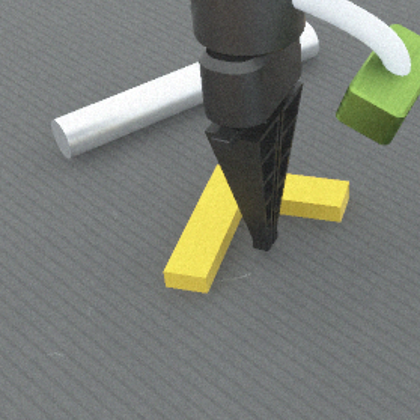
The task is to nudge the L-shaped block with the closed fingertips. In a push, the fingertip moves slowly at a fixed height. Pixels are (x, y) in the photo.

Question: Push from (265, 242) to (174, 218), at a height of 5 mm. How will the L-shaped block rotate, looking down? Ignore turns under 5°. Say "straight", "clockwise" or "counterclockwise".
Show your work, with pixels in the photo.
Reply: In the photo, it goes mostly left.
The center of mass is at (244, 214).
The push's line passes below the center of mass.
Pushing left, below the center of mass, turns it clockwise.
Answer: clockwise
